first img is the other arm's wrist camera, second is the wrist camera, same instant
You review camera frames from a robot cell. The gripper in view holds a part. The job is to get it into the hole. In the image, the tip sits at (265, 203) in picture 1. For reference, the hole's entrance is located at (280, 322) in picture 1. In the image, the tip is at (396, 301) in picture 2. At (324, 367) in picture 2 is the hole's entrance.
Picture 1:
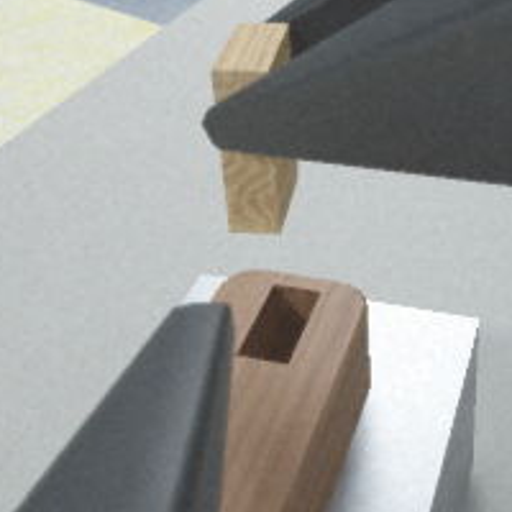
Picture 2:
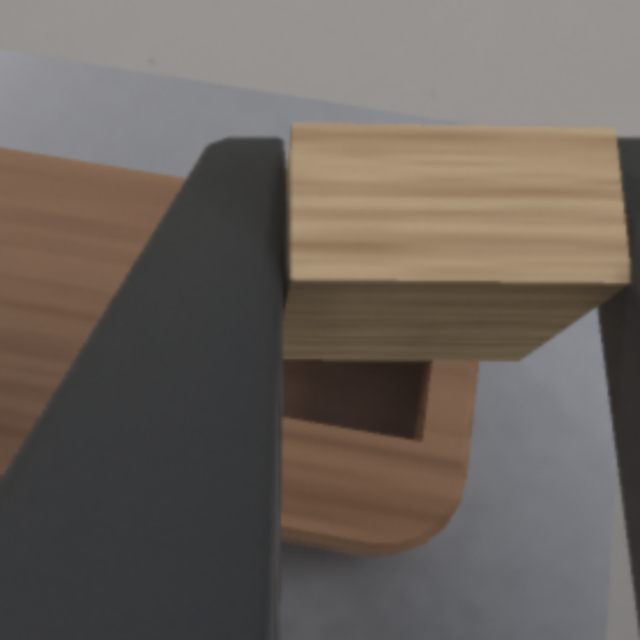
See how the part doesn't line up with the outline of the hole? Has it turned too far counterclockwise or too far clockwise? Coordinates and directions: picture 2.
counterclockwise
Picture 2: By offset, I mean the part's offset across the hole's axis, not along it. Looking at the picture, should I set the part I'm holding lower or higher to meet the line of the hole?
lower
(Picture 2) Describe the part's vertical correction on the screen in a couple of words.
Move it down
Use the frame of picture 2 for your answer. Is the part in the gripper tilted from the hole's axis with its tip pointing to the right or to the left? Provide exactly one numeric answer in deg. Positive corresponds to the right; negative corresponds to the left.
-3.1
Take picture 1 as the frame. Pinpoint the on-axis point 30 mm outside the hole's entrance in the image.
(267, 211)
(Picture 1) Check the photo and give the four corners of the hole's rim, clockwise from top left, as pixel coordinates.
(273, 283), (322, 291), (288, 364), (235, 355)
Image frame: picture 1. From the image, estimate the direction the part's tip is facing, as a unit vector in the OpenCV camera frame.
[0.02, 0.85, 0.52]
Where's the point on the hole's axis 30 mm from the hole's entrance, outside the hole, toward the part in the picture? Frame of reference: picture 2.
(327, 316)
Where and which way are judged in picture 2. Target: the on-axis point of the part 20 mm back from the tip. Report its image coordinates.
(426, 252)
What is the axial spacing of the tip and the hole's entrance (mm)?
27.3
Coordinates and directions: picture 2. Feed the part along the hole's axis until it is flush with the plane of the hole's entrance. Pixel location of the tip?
(381, 350)
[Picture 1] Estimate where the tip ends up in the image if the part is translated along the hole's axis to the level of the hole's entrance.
(277, 302)
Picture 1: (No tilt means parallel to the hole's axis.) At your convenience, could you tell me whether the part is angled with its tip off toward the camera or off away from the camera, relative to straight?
Toward
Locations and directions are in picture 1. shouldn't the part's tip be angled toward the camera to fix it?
no
